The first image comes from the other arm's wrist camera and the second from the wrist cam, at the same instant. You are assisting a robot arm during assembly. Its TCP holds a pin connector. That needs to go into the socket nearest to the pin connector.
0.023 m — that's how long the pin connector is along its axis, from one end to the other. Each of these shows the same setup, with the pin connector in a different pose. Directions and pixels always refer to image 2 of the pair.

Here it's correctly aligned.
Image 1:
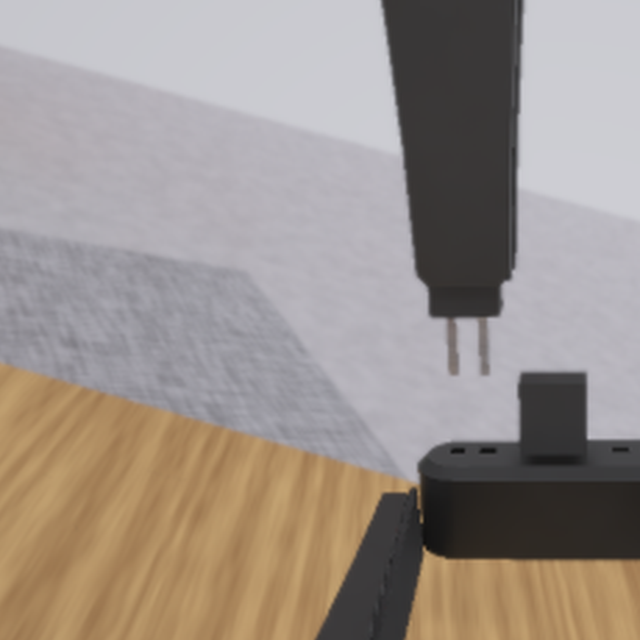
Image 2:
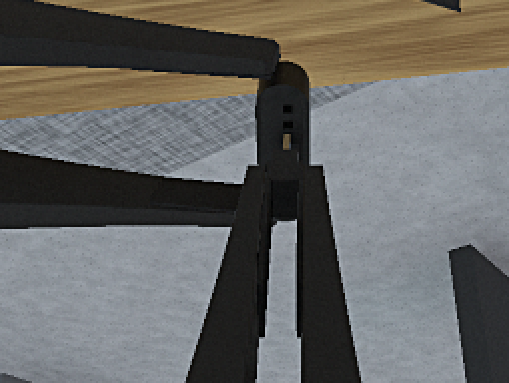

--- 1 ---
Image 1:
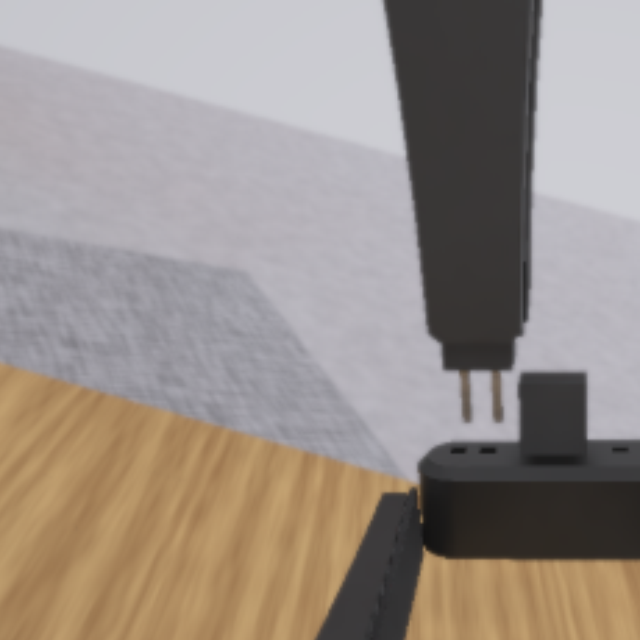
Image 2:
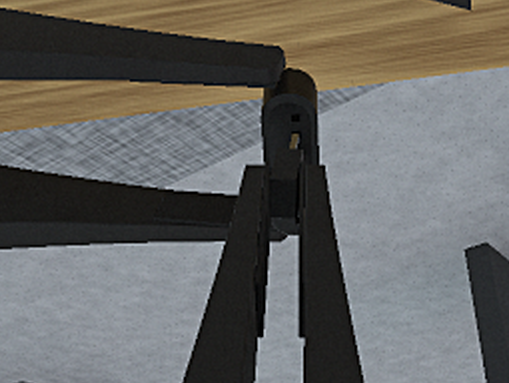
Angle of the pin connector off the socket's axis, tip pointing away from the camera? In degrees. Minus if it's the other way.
0
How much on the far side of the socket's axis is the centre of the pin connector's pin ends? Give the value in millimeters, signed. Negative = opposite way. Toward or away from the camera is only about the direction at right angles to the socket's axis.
2
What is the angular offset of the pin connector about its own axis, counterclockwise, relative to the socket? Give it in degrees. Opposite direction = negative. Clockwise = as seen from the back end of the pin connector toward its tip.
-2
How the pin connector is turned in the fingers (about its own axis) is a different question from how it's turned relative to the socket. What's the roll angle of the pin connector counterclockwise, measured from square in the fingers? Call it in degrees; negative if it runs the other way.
0
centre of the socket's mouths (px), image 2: x=295, y=127
